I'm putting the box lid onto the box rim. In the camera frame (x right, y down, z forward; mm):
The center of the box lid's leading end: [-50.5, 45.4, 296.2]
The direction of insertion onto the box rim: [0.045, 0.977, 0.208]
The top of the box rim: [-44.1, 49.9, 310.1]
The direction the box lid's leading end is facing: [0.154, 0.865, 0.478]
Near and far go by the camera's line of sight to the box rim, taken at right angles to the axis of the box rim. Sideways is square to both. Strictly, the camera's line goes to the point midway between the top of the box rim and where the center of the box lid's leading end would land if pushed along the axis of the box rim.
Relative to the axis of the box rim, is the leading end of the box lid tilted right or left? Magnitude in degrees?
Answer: 9° right

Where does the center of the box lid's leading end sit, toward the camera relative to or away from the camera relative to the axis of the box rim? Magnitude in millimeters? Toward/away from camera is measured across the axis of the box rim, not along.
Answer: 11 mm toward

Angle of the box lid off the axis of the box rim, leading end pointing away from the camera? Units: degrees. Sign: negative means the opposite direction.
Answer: 15

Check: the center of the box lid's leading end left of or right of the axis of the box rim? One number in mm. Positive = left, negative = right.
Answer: 8
